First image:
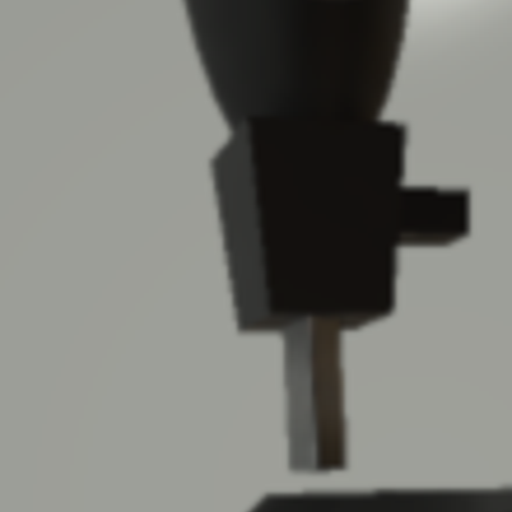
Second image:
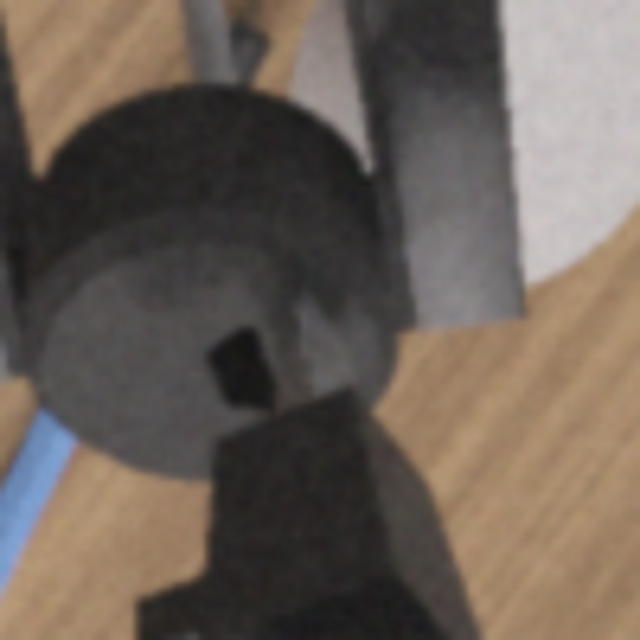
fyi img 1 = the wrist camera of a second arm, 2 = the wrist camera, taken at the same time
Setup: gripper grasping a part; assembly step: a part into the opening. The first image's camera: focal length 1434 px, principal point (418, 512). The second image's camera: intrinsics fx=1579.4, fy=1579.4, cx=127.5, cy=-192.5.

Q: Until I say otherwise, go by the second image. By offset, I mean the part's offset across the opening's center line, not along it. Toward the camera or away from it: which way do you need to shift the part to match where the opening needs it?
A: Away
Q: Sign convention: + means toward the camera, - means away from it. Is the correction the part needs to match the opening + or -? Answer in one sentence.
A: The correction is -.
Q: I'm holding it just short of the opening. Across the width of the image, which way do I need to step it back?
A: To the left.
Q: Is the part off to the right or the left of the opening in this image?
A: The right
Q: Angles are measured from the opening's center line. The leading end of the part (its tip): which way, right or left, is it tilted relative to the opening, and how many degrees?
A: Left, 2°
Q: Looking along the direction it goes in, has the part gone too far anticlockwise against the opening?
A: Yes
